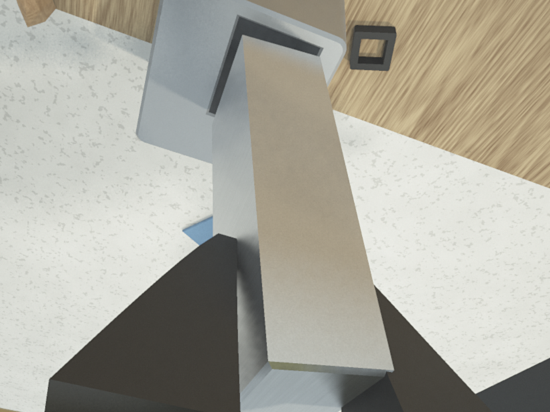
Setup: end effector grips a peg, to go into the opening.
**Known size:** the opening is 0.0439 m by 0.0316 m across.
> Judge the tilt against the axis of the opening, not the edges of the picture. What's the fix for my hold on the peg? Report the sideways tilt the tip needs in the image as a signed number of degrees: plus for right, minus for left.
9°

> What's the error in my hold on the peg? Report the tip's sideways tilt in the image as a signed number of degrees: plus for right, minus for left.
-9°

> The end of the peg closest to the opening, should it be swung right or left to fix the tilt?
It should be swung right.

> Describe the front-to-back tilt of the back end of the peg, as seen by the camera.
Leaning away from the camera

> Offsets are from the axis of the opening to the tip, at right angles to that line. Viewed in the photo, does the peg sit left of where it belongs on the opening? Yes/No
No

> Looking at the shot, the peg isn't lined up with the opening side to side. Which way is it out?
Right

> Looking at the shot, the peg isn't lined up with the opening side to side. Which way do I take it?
Left
